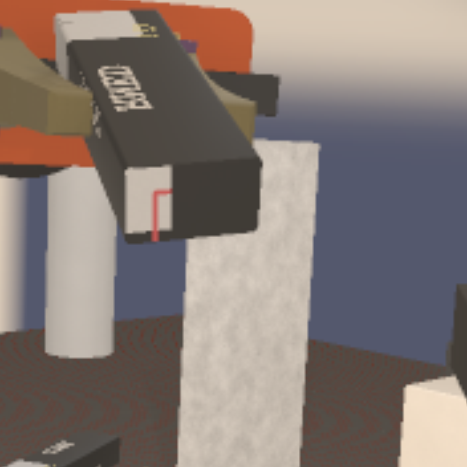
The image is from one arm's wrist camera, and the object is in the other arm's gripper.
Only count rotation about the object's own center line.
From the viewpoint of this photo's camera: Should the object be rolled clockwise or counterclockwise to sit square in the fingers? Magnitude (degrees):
8° clockwise
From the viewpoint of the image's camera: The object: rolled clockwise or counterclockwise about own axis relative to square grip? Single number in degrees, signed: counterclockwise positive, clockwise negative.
8
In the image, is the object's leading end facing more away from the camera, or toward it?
Toward
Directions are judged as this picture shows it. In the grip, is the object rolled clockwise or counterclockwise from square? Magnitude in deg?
8° counterclockwise
